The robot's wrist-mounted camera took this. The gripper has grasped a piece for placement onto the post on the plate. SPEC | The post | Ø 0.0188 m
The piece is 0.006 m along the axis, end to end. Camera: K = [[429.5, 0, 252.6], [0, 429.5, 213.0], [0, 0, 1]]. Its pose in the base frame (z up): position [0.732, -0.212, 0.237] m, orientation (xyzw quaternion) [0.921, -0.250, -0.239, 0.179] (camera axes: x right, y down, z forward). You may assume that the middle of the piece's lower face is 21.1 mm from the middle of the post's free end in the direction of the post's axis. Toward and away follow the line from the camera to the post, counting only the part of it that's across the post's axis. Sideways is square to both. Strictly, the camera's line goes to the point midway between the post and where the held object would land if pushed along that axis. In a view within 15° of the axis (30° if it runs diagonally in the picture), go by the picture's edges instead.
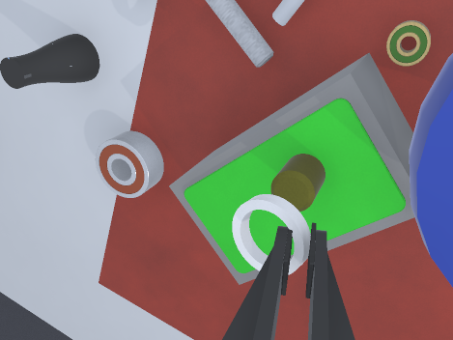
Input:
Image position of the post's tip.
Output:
(291, 193)
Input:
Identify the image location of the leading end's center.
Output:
(274, 232)
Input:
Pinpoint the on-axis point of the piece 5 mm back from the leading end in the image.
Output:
(267, 238)
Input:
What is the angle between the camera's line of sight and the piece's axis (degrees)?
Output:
42
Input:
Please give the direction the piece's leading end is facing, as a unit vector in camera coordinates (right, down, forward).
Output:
[0.56, -0.38, 0.74]
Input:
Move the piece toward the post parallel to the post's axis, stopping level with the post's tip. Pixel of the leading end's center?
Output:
(290, 207)
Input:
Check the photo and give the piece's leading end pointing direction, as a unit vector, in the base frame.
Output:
[0.18, -0.15, -0.97]
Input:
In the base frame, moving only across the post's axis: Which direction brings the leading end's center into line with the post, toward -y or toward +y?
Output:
+y
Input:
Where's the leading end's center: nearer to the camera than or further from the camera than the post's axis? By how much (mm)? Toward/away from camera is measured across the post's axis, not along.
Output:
5.7 mm further
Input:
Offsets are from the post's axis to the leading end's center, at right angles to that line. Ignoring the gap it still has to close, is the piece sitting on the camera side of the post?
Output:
No
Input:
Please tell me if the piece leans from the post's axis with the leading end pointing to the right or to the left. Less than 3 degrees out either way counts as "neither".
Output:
right
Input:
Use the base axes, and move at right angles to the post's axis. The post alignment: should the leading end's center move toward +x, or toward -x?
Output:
+x
